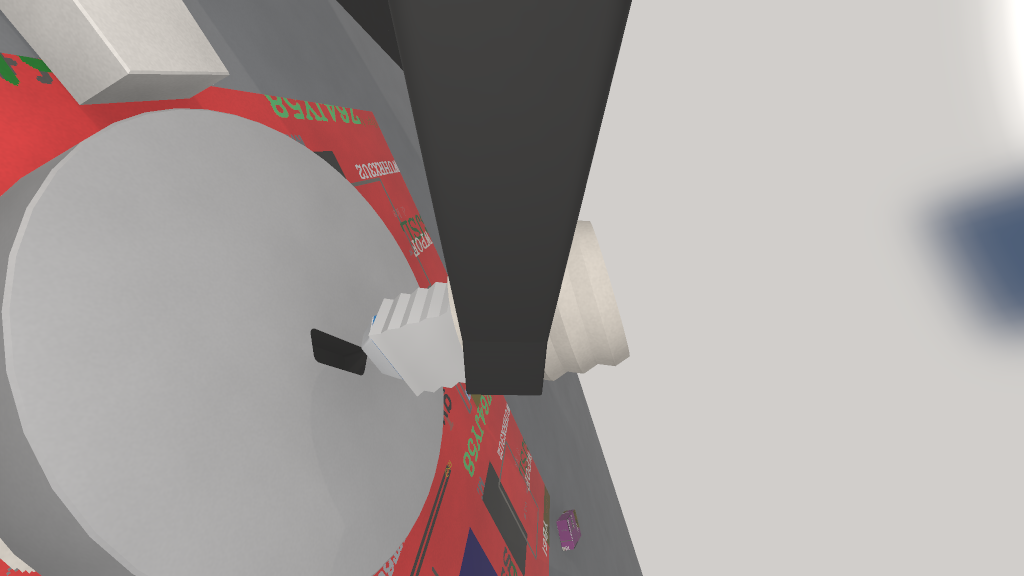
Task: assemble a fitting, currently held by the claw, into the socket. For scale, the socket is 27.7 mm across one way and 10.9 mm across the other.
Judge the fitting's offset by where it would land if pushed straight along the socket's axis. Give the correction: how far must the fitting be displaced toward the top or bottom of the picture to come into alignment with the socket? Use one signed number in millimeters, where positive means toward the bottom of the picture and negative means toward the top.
-4.0 mm

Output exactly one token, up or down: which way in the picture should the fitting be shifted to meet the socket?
up

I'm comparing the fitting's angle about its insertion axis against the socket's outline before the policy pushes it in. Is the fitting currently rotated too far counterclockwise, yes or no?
No.

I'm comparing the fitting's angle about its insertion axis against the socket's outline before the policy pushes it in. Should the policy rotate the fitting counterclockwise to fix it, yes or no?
Yes.

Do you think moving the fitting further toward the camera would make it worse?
No

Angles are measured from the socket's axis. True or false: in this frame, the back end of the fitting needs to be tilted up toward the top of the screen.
True

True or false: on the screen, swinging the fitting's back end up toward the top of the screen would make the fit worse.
False
